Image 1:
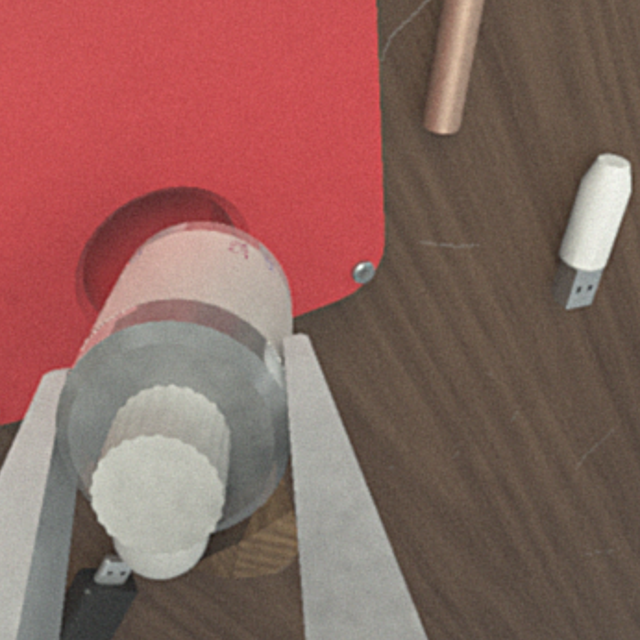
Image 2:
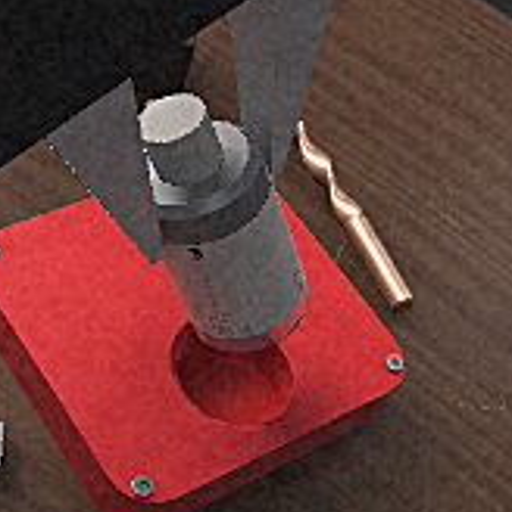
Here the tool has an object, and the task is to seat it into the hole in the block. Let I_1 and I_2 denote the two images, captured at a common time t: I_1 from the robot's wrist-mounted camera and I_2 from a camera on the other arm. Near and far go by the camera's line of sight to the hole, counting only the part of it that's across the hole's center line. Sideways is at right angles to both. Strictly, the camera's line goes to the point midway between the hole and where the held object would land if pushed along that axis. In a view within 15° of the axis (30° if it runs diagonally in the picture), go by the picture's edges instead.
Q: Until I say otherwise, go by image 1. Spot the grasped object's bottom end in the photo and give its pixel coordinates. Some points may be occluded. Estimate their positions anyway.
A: [205, 301]
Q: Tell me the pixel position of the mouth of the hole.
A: [166, 268]
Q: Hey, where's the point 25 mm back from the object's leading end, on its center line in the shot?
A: [189, 363]
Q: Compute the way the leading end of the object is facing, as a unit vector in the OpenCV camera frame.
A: [0.08, -0.27, 0.96]
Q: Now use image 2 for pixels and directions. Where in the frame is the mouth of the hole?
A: [237, 368]
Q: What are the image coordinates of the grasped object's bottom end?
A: [251, 308]
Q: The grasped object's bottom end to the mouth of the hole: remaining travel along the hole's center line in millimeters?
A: 18 mm
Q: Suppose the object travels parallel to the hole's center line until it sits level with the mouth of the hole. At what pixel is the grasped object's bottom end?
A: [230, 350]
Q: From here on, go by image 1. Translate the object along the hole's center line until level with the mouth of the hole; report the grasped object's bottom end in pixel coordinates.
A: [168, 244]
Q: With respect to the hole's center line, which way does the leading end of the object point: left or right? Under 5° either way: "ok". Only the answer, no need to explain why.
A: Right
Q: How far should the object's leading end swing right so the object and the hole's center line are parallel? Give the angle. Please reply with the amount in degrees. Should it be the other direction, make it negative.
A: -15
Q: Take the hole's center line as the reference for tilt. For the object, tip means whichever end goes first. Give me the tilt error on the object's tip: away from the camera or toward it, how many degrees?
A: Away from the camera, 27°
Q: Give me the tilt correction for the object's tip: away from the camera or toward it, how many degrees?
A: Toward the camera, 27°
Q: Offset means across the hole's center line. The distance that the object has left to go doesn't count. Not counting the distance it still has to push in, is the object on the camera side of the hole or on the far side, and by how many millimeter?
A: On the camera side, 4 mm.
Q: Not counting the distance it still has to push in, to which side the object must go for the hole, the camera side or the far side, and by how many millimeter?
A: To the far side, 4 mm.
